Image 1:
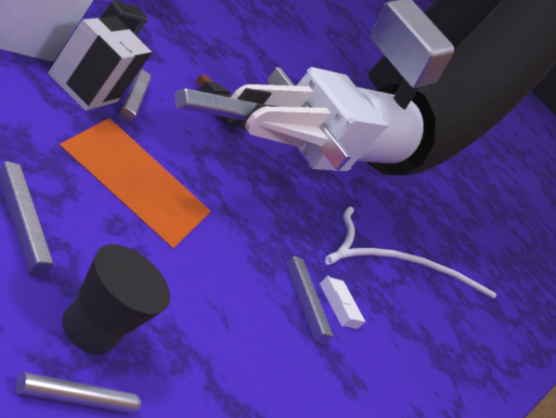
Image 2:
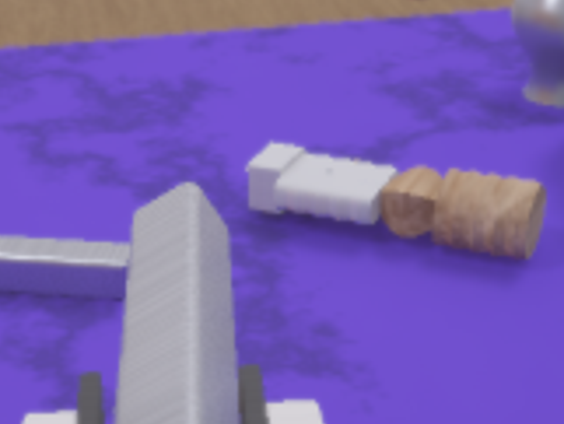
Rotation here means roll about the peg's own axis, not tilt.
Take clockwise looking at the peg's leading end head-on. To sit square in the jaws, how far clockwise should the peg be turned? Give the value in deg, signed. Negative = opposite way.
-31
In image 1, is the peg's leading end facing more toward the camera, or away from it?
toward
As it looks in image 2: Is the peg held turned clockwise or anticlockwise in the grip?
anticlockwise
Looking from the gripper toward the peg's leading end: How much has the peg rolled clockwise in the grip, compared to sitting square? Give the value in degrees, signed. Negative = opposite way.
-31
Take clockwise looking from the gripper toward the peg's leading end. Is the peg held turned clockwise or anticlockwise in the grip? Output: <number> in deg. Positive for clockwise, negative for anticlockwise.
-31
